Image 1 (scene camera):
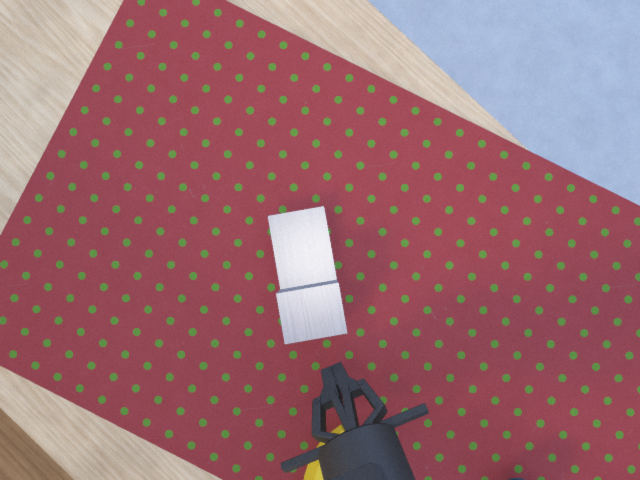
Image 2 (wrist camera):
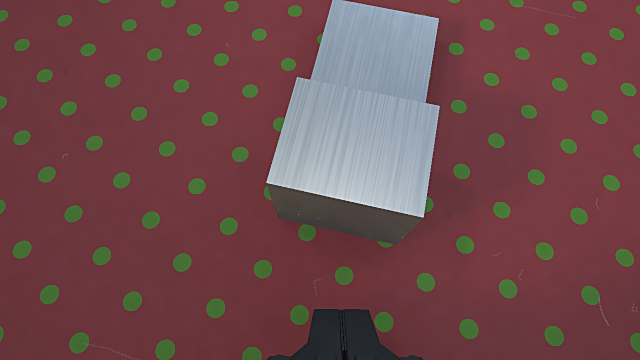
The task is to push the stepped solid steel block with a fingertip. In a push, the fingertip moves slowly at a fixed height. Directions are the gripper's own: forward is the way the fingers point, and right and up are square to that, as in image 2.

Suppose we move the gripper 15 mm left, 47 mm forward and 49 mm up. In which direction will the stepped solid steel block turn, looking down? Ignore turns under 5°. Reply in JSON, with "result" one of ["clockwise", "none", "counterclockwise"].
{"result": "clockwise"}

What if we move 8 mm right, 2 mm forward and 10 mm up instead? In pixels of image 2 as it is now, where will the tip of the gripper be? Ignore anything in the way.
(362, 302)

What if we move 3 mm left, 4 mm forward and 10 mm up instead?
(333, 297)

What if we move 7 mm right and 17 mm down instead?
(357, 359)
